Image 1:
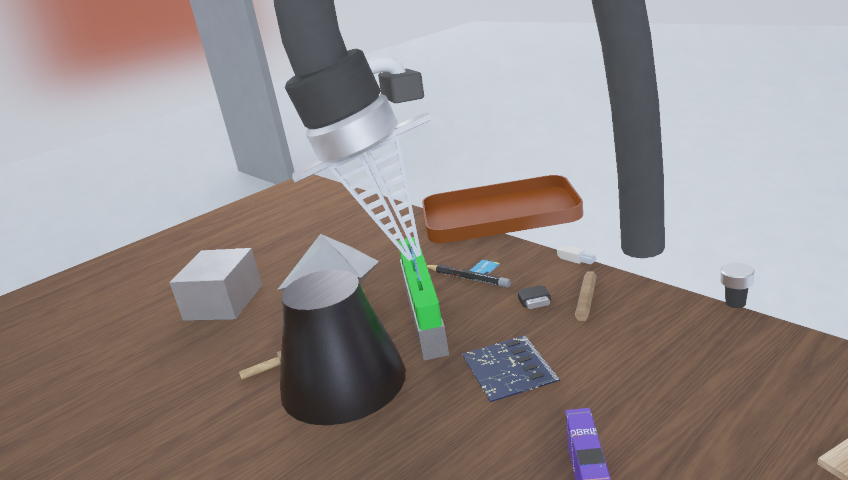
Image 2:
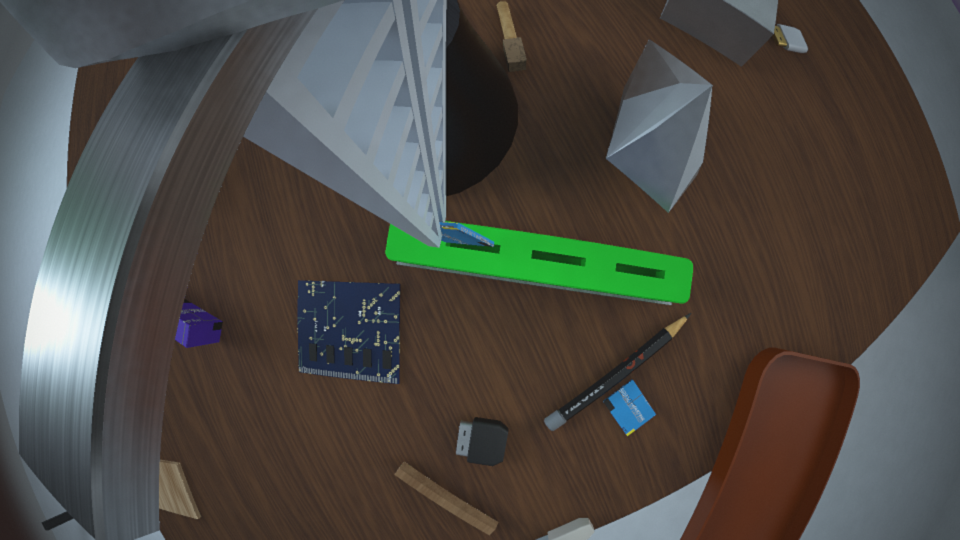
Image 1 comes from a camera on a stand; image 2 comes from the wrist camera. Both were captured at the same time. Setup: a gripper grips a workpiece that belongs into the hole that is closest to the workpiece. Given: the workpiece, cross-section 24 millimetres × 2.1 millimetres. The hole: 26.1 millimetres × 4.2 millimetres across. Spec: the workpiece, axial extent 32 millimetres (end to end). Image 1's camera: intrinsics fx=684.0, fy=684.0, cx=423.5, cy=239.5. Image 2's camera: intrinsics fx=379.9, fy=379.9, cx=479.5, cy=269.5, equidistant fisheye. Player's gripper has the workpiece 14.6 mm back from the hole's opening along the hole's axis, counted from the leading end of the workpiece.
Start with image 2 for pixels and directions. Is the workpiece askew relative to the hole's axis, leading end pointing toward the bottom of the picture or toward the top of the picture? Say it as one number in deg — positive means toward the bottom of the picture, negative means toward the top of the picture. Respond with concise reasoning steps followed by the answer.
Leading end at (469, 242)
20 mm back along its center line: (446, 231)
If it were straight, that would be at (463, 236)
The difference has a component of 5.7 px toward the top of the picture
At about 2.56 px/mm, that's 5.7 / 2.56 = 2.2 mm
Its rear end leans asin(2.2 / 20) = 6° that way, so its leading end points toward the bottom of the picture
Answer: +6
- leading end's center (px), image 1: (417, 271)
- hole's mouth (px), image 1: (419, 284)
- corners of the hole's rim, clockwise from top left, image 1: (415, 278), (419, 277), (423, 290), (419, 290)
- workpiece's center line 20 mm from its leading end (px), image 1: (414, 258)
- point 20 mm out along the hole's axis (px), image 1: (416, 266)
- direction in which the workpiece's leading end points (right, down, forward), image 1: [0.14, 0.67, 0.73]
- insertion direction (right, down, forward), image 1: [0.15, 0.89, 0.43]
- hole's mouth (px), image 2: (472, 245)
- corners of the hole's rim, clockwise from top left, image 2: (446, 237), (500, 245), (499, 253), (445, 246)
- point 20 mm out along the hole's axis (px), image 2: (467, 240)
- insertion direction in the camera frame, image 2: [0.09, 0.04, 1.00]
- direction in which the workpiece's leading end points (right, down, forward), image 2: [0.43, 0.15, 0.89]
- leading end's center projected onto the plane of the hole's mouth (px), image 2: (472, 245)
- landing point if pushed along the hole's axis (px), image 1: (419, 284)
